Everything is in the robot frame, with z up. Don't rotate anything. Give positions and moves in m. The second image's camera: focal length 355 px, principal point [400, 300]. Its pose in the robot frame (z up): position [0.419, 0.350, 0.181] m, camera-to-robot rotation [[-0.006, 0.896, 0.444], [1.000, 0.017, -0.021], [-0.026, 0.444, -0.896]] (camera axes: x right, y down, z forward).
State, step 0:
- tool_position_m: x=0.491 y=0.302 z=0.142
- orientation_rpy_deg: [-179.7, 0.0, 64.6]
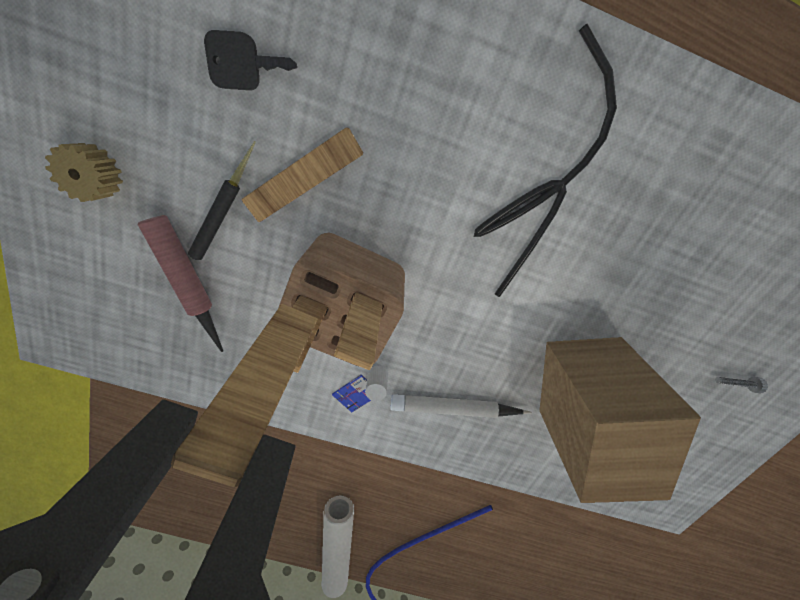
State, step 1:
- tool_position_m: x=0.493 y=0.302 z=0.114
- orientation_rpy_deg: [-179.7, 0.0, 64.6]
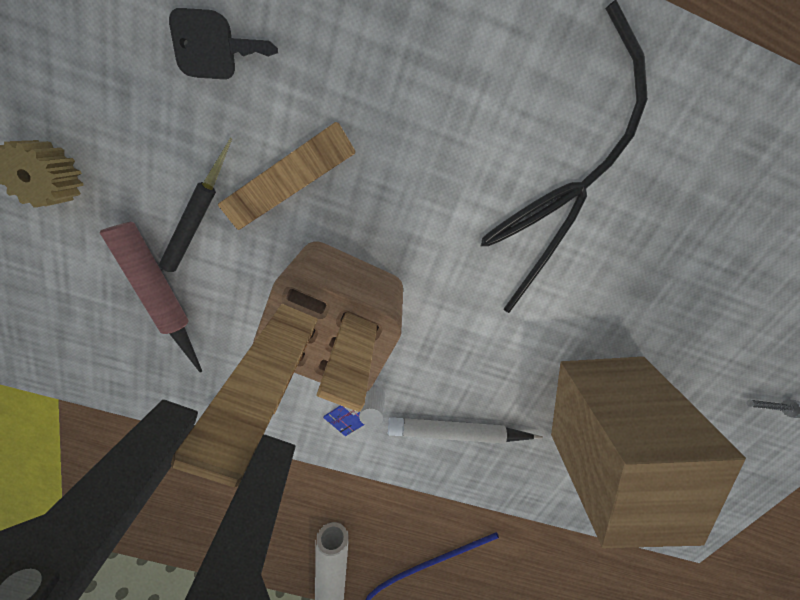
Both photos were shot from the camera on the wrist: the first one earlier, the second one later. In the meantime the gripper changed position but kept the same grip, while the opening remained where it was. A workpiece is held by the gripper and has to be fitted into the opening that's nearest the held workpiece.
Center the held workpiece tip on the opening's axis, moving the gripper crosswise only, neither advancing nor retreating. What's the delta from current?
x=0.000 y=0.000 z=0.000
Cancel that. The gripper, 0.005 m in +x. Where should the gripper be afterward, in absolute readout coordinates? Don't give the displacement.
x=0.498 y=0.302 z=0.114
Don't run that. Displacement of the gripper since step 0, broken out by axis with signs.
x=0.002 y=0.000 z=-0.028
